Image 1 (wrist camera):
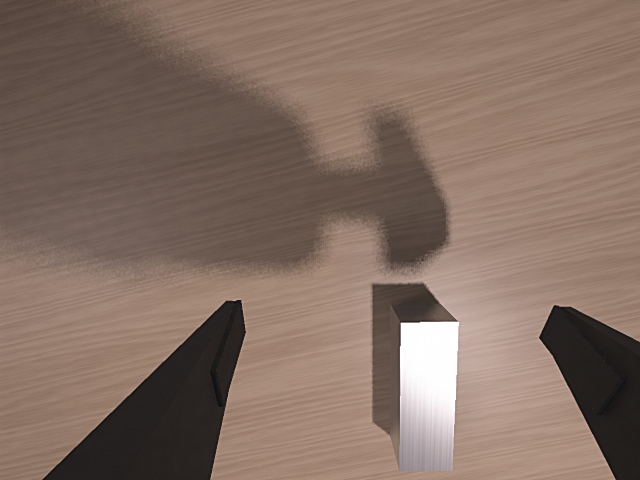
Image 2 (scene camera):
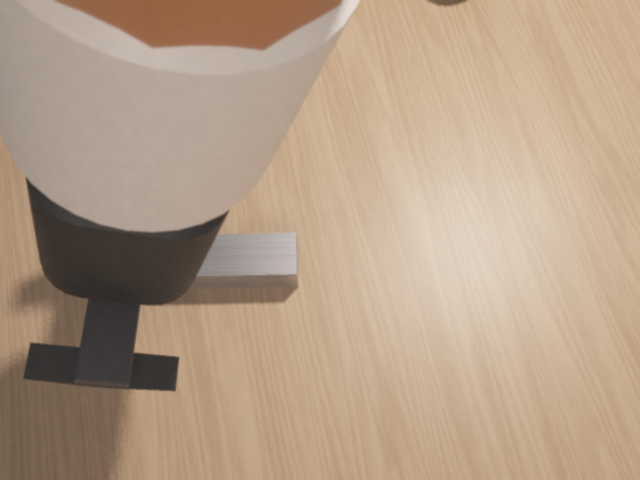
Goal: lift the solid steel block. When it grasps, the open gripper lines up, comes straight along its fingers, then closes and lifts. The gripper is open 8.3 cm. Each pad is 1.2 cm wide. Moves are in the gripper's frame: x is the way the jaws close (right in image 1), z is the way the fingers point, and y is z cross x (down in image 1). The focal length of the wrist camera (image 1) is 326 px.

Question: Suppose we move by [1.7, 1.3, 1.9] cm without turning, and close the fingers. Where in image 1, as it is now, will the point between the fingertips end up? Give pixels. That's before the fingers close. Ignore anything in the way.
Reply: [428, 309]

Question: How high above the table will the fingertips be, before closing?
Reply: 1.9 cm

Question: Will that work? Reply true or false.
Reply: false
